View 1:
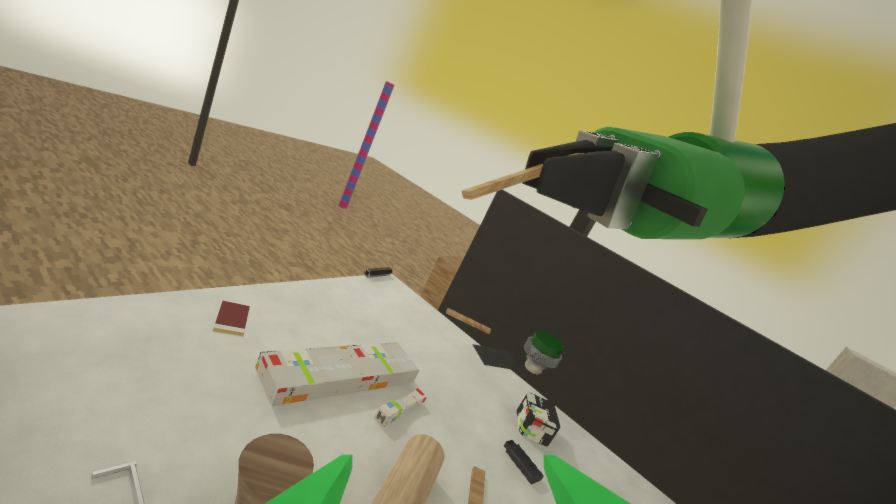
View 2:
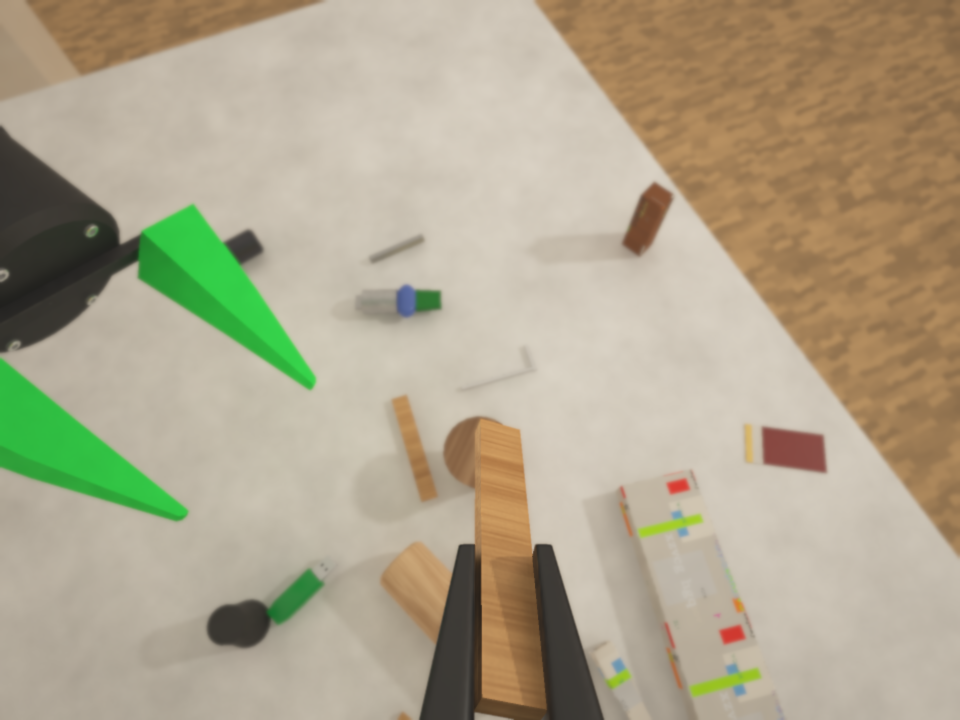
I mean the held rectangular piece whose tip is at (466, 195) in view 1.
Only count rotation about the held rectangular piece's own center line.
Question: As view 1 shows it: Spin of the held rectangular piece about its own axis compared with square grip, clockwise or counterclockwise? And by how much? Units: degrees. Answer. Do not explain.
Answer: 19° counterclockwise
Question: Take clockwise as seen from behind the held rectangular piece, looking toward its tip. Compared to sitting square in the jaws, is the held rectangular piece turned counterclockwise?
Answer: no
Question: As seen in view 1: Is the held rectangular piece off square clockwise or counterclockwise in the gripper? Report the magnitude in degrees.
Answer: 19° counterclockwise
